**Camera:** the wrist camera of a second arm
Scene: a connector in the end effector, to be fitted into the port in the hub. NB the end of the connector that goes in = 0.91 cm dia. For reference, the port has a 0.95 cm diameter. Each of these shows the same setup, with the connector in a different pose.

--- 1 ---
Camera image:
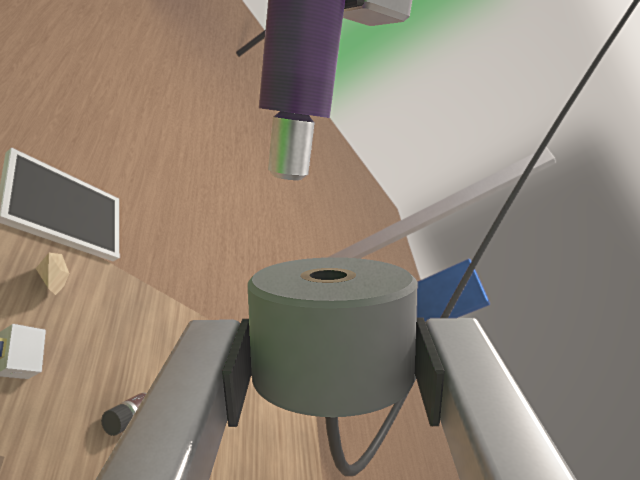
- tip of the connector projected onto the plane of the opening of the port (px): (290, 283)
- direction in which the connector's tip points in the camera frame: [-0.13, 0.95, 0.27]

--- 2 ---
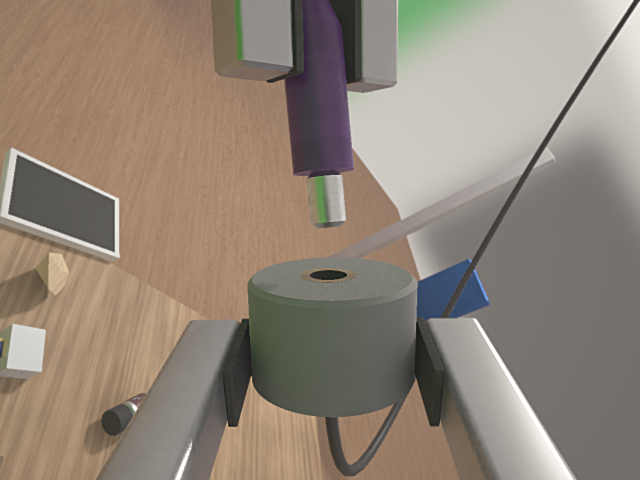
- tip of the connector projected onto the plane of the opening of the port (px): (329, 270)
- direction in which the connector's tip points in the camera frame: [0.09, 0.99, 0.06]

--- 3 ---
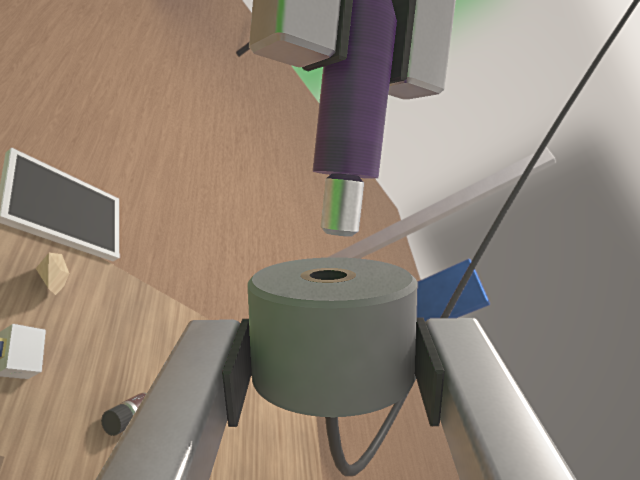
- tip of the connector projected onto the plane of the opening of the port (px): (339, 279)
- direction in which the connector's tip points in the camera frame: [-0.10, 0.99, 0.10]

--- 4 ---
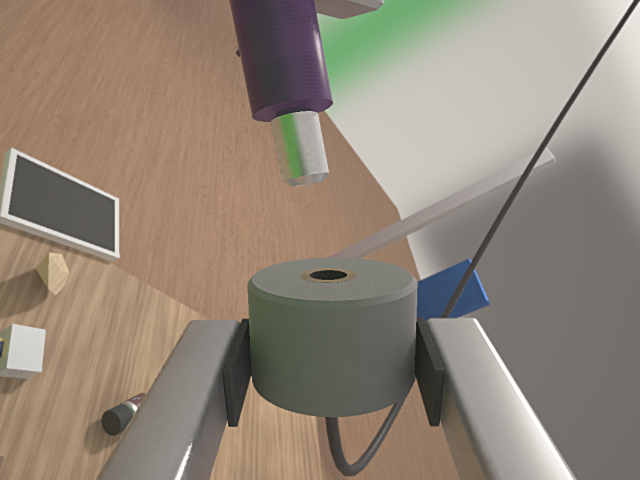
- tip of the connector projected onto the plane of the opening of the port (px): (309, 304)
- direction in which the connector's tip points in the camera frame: [0.19, 0.98, 0.08]

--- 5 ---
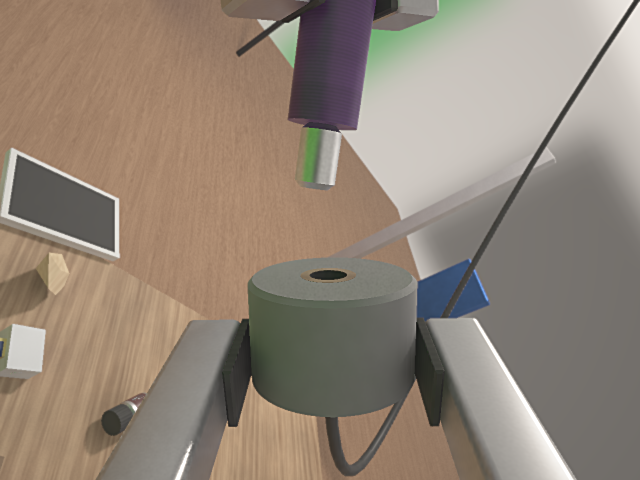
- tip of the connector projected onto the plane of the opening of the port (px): (315, 283)
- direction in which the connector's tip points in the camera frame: [-0.14, 0.98, 0.16]

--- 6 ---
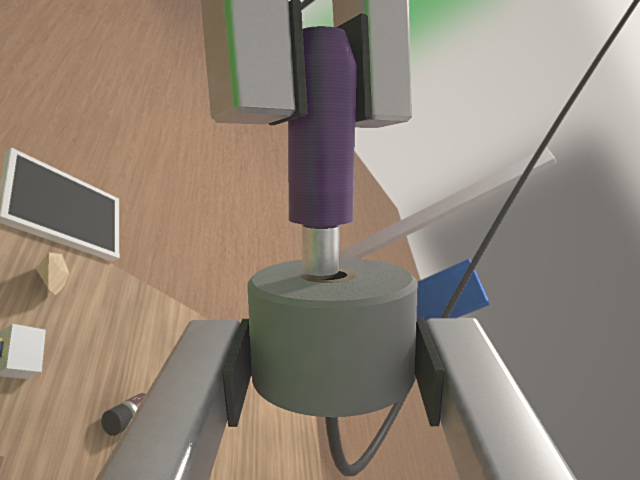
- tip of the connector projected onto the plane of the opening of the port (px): (320, 276)
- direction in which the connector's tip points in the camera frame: [-0.01, 0.97, 0.22]
